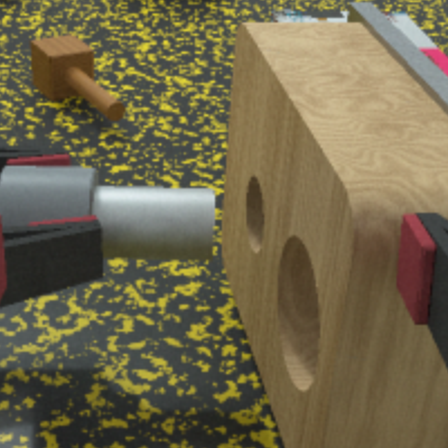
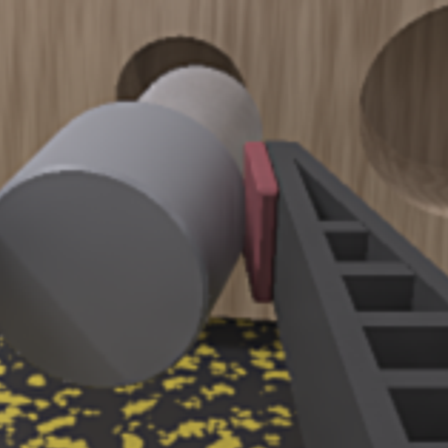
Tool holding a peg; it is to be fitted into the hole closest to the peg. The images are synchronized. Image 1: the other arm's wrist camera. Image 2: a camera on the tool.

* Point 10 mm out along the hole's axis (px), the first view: [213, 215]
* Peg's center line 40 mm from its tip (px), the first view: [42, 221]
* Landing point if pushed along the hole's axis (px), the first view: [257, 223]
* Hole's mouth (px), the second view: [180, 100]
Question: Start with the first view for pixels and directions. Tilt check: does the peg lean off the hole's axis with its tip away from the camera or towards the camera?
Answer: Towards
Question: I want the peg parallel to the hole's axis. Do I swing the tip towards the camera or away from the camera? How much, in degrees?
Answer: Away, 8°
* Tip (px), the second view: [199, 127]
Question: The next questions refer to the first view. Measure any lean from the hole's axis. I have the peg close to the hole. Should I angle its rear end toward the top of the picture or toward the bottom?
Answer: Bottom
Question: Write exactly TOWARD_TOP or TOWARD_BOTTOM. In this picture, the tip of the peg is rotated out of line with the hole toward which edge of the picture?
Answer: TOWARD_BOTTOM
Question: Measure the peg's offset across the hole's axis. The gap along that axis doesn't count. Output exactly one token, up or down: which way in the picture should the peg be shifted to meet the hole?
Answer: up
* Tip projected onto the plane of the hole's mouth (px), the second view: [206, 103]
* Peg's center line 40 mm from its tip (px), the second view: [110, 248]
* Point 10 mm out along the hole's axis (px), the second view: [172, 122]
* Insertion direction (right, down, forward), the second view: [0.15, -0.39, 0.91]
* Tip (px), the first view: [212, 224]
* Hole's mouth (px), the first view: [254, 214]
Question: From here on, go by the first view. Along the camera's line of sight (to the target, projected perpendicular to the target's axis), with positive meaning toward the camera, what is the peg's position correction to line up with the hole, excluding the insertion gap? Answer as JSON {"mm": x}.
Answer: {"mm": -3}
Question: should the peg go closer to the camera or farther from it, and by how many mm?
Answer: farther from the camera, 3 mm
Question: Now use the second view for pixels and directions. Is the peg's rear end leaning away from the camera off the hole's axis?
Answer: Yes
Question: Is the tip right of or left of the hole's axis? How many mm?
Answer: Right, 4 mm
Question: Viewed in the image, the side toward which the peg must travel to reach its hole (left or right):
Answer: Left
